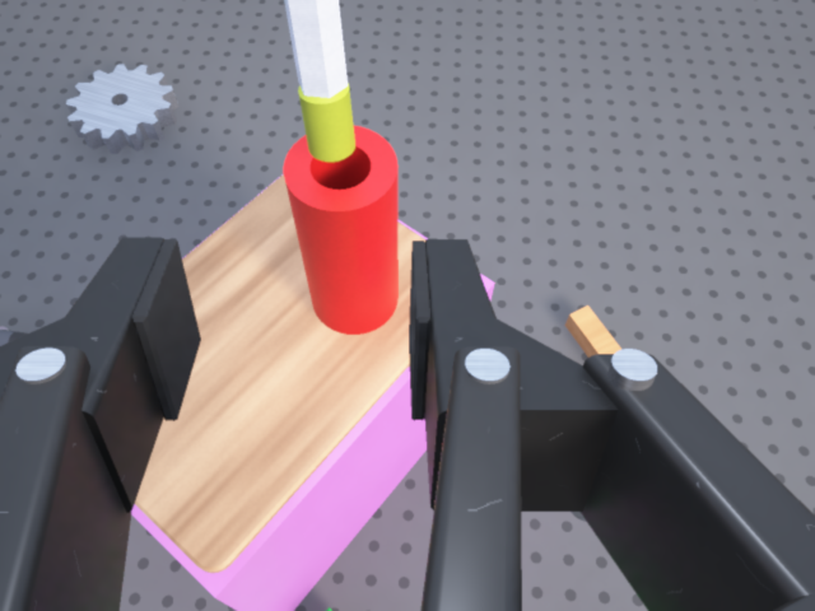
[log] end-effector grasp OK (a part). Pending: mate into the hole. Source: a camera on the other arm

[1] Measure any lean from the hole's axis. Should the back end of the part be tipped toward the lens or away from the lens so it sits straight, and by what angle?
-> Toward the lens, 8°

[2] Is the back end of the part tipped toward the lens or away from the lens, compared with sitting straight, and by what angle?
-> Away from the lens, 8°

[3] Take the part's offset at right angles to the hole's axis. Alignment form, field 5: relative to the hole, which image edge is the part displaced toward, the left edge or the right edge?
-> Left edge

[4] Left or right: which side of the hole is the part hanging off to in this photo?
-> left

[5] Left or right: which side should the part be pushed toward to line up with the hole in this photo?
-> right
